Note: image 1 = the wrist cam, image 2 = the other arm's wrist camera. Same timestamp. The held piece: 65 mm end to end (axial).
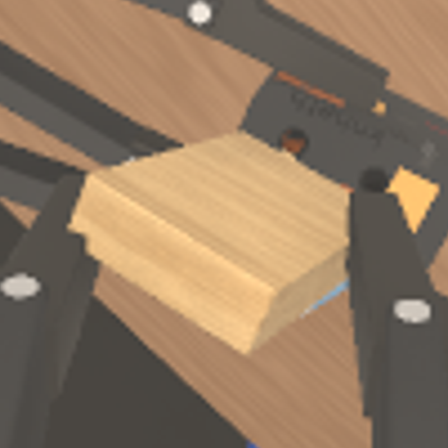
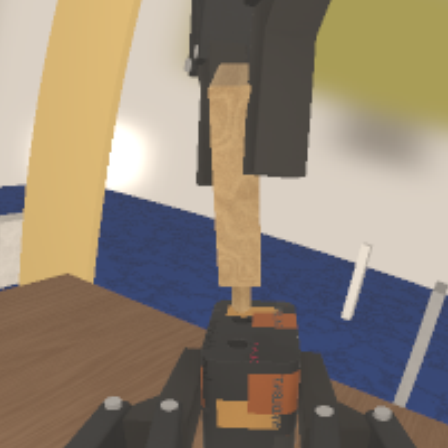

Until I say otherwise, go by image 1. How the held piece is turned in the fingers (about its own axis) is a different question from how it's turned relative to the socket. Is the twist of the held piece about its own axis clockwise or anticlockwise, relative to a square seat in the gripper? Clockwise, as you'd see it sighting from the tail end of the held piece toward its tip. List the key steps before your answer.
Across its tip, its midline runs from [274, 157] to [378, 216]
Square in the fingers, that would run from [269, 178] to [383, 194]
So it's rolled about 21° clockwise
=> Clockwise

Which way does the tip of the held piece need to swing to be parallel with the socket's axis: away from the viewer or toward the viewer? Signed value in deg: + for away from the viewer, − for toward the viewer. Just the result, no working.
-4

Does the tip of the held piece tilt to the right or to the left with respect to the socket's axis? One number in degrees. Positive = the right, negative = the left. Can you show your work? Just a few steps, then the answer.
Tip at [325, 186]
50 mm back along its center line: [212, 241]
If it were straight, that would be at [288, 293]
The difference has a component of 89.6 px to the left
At about 6.54 px/mm, that's 89.6 / 6.54 = 13.7 mm
Its tail end leans asin(13.7 / 50) = 16° that way, so its tip points to the right
=> 16
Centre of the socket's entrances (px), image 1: [333, 163]
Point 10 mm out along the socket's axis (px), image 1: [328, 178]
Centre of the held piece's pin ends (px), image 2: [242, 289]
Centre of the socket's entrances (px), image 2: [240, 330]
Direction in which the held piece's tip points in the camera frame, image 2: [0.00, 0.78, 0.63]
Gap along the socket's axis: 13.8 mm
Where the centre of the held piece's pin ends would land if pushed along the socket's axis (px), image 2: [241, 330]
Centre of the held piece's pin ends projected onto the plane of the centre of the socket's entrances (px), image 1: [333, 165]
